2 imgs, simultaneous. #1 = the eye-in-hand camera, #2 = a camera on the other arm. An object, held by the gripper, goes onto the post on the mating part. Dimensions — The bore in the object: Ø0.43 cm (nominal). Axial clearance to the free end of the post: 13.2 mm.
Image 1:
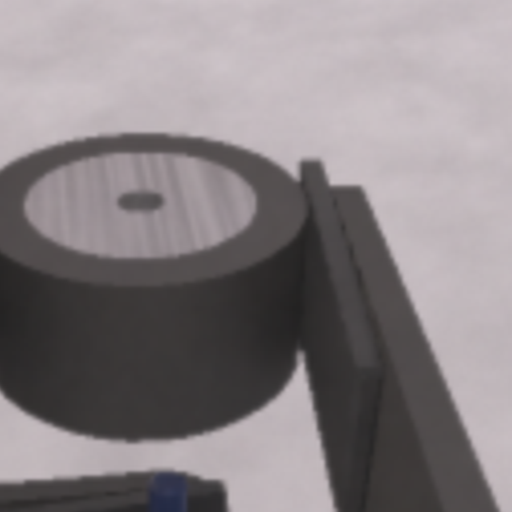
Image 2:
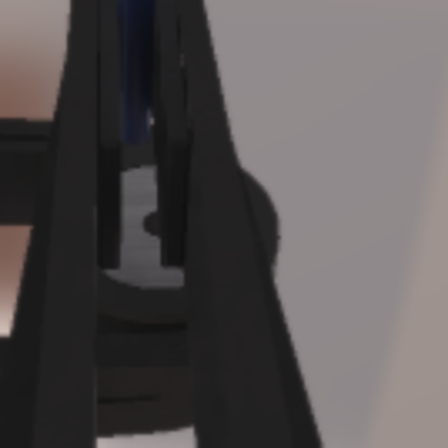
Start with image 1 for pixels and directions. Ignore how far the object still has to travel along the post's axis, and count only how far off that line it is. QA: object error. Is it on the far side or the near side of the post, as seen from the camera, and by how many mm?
Far side, 3.1 mm
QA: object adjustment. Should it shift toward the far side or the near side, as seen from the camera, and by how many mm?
Near side, 3.1 mm
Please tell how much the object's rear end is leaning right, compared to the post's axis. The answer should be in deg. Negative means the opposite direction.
-1
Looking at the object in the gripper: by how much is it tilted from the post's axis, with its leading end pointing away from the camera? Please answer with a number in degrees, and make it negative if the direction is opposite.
-1
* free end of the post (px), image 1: [168, 479]
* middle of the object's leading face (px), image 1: [141, 353]
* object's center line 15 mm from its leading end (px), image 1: [140, 216]
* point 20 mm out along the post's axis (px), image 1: [173, 313]
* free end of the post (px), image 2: [134, 135]
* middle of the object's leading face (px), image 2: [160, 223]
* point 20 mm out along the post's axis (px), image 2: [131, 242]
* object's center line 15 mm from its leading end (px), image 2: [159, 295]
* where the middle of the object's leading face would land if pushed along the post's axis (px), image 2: [163, 150]
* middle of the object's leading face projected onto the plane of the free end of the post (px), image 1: [140, 459]
